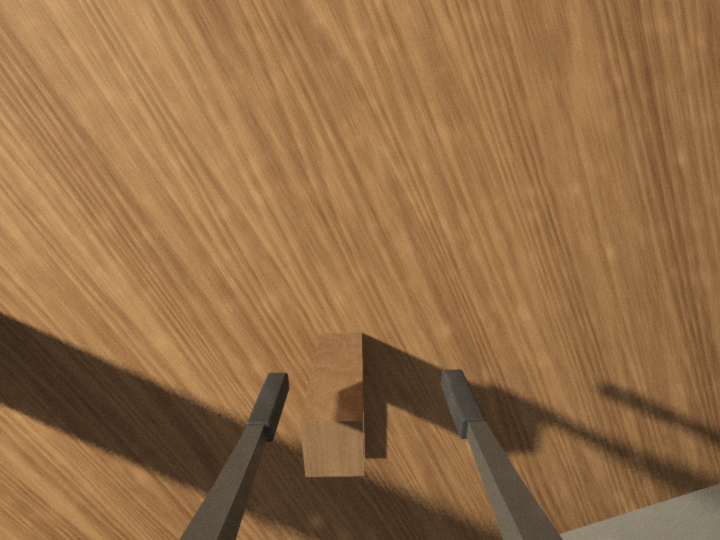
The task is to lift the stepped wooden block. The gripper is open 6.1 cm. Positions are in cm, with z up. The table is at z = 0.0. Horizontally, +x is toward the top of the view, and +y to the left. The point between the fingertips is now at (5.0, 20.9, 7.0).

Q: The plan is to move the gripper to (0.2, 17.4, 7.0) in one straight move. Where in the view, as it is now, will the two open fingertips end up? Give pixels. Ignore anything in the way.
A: (375, 471) and (512, 469)

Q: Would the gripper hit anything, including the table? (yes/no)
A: yes

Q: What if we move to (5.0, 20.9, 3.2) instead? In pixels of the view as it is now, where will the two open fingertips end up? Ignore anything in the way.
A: (304, 333) and (423, 331)

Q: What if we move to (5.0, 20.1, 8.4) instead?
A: (304, 405) and (474, 402)
